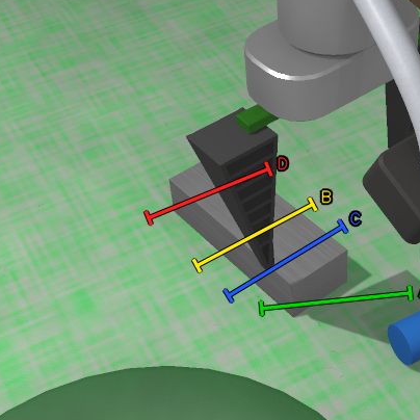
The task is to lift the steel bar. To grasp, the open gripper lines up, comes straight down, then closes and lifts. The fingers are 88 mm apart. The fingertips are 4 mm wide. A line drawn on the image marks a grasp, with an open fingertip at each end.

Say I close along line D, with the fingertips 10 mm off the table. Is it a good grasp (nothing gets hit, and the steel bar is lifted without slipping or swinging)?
No
